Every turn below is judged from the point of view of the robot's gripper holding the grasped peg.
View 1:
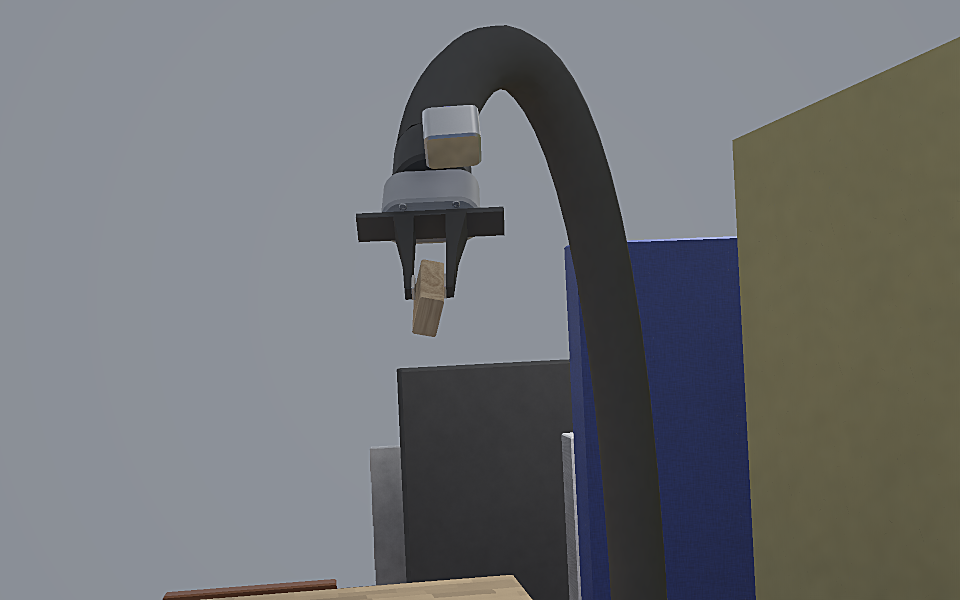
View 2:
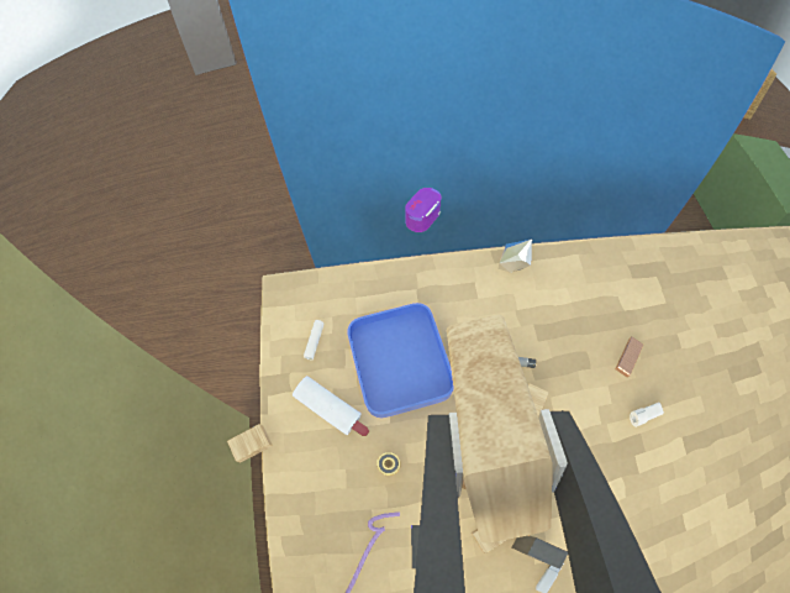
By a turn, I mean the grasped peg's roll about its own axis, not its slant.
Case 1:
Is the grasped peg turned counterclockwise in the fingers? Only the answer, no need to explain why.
Yes
